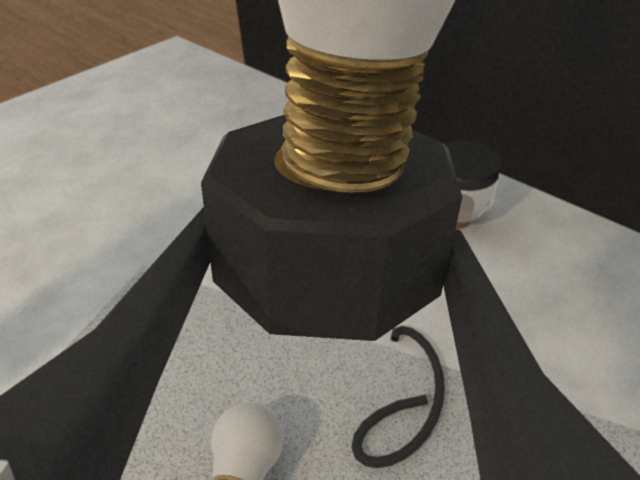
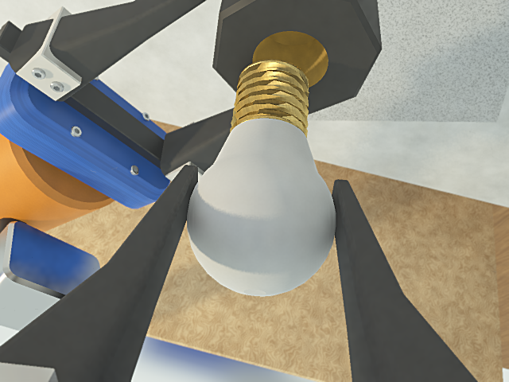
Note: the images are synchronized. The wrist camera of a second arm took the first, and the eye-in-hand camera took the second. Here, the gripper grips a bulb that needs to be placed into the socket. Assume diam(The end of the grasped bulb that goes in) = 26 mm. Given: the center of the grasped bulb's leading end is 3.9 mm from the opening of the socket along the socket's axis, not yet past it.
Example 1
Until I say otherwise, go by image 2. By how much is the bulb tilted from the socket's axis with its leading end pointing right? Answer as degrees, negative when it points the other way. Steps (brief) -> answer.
Leading end at [273, 84]
50 mm back along its center line: [262, 208]
If it were straight, that would be at [261, 203]
The difference has a component of 1.3 px right
At about 3.35 px/mm, that's 1.3 / 3.35 = 0.4 mm
Its rear end leans asin(0.4 / 50) = 0° that way
So: 0
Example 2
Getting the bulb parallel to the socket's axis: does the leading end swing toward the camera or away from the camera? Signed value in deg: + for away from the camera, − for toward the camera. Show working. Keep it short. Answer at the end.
If it were straight, the bulb would be seen about 44° from end-on
It's seen about 47° from end-on
Its rear end leans 47 - 44 = 3° away from the camera, so its leading end points toward the camera
So: 3
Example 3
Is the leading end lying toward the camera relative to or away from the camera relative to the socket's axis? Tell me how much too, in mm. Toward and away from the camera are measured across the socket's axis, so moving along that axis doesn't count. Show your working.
Image 2: leading end at [273, 84], socket at [290, 63]
Image 1: leading end at [343, 162], socket at [333, 160]
Let g be the gap along the axis, d the offset away from image 2's camera, and s the offset to the right in image 2
s ≈ -5.3 mm
In image 2 it looks 7.4 mm out along the axis: 0.65 g + 0.76 d + 0.02 s = 7.4
In image 1 it looks -0.3 mm out along the axis: 0.89 g - 0.27 d + 0.37 s = -0.3
Solving: g = 3.9 mm, d = 6.6 mm
So: away, 6.6 mm
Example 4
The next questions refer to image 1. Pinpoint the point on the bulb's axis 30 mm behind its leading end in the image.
[361, 10]
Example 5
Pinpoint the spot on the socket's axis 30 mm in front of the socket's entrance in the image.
[340, 19]
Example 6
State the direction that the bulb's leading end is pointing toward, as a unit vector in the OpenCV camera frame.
[-0.08, 0.79, 0.61]
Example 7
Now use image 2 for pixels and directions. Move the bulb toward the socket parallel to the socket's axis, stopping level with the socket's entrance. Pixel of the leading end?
[273, 76]
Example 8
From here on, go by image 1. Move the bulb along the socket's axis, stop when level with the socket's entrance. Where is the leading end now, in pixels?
[342, 178]
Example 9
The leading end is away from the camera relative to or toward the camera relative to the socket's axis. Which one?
toward
